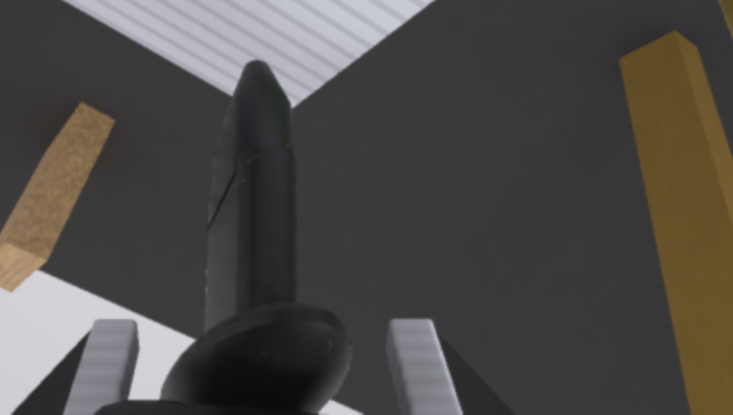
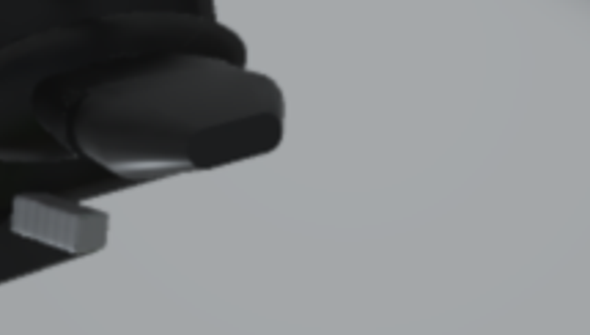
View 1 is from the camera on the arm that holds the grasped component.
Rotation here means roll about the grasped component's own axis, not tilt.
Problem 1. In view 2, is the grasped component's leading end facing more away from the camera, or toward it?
toward
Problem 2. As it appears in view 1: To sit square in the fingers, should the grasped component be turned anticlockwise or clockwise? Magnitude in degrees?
anticlockwise, 17 degrees
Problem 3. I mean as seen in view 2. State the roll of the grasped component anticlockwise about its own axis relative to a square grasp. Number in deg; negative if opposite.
17
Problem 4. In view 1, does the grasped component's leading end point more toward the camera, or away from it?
away
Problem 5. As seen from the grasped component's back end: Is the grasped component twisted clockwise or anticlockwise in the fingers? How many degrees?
clockwise, 17 degrees
